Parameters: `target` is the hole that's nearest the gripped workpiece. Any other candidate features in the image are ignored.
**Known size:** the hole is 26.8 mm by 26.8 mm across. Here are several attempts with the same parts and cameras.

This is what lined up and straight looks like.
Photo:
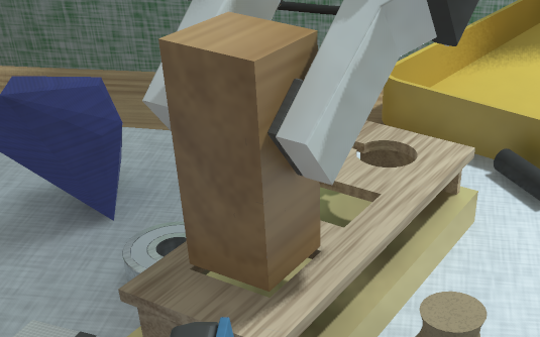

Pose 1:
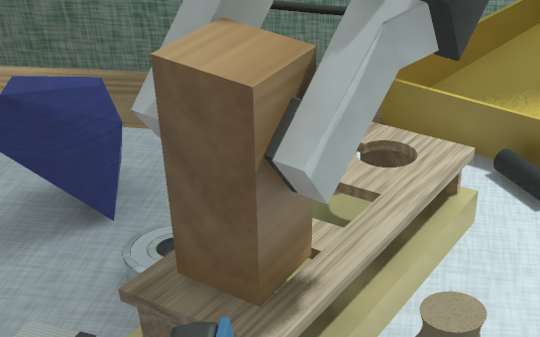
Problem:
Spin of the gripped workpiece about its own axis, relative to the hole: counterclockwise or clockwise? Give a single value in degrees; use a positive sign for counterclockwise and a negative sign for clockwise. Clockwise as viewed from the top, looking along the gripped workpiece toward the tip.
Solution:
1
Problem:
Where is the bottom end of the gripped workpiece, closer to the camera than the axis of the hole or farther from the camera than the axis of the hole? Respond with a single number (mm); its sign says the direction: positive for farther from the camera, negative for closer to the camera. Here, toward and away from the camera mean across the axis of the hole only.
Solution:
-4
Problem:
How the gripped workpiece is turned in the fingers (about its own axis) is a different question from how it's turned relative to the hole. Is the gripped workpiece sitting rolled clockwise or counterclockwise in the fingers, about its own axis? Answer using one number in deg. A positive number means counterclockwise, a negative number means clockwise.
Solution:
0
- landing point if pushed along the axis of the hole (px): [246, 269]
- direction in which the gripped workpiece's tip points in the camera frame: [-0.10, 0.74, 0.66]

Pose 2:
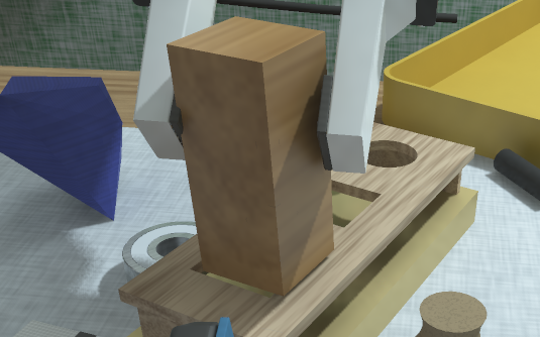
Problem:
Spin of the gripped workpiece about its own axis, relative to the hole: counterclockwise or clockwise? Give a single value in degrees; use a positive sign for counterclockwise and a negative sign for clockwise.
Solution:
0
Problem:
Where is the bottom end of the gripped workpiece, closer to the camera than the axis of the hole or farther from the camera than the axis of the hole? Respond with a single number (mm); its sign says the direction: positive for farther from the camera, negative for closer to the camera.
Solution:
-3
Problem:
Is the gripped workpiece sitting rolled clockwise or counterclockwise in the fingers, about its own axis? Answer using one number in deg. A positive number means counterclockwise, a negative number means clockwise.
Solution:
-23
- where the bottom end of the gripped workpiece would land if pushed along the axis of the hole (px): [270, 264]
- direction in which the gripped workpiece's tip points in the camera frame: [-0.02, 0.81, 0.59]

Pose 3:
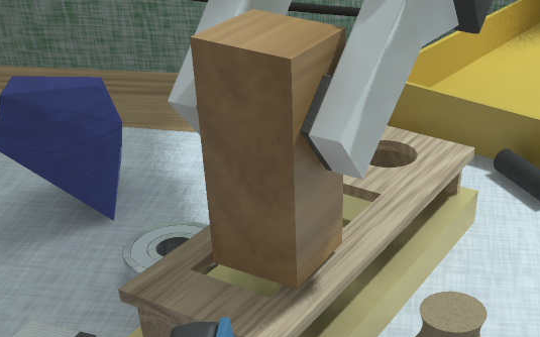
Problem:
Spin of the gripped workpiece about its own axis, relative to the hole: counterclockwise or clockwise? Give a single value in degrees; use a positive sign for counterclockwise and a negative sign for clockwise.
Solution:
3
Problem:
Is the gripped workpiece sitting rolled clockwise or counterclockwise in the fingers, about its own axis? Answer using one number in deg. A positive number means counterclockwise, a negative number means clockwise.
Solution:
0
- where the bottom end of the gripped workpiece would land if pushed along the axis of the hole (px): [280, 260]
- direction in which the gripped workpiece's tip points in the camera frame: [-0.06, 0.80, 0.60]

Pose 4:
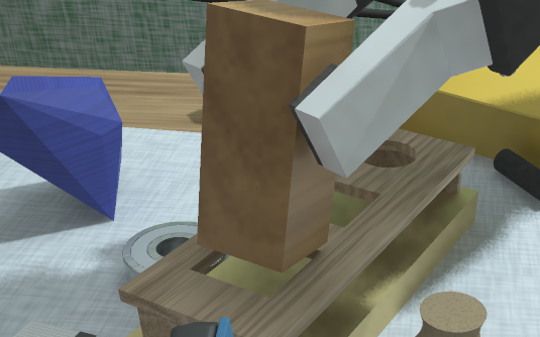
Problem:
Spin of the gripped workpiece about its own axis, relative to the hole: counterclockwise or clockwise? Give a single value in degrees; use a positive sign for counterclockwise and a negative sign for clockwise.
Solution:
3
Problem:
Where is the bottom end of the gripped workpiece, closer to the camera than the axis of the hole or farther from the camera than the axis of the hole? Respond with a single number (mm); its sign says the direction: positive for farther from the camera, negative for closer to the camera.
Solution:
-1
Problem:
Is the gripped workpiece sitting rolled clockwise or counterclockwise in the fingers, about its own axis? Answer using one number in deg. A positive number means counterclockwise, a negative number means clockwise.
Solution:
20
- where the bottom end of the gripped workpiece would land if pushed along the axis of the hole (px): [265, 260]
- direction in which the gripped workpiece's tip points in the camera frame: [-0.16, 0.88, 0.45]
